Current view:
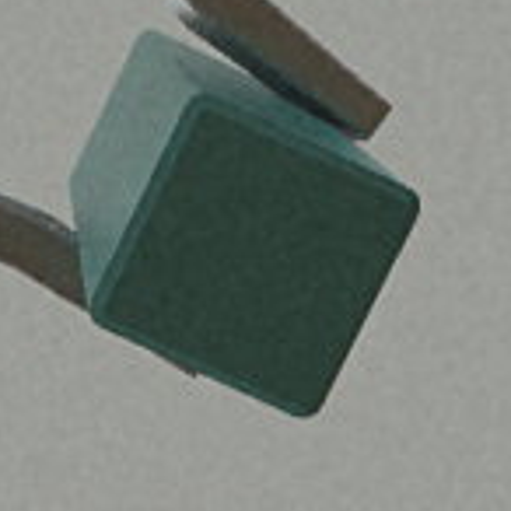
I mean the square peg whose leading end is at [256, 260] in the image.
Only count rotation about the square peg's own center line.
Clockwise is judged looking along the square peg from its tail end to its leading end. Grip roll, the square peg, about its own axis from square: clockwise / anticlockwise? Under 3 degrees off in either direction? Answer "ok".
clockwise
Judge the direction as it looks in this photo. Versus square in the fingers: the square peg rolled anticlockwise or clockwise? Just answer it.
anticlockwise
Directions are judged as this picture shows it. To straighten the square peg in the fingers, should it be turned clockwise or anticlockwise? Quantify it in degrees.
11 degrees clockwise
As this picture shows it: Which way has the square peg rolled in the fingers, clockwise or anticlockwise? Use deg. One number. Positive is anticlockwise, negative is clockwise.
11
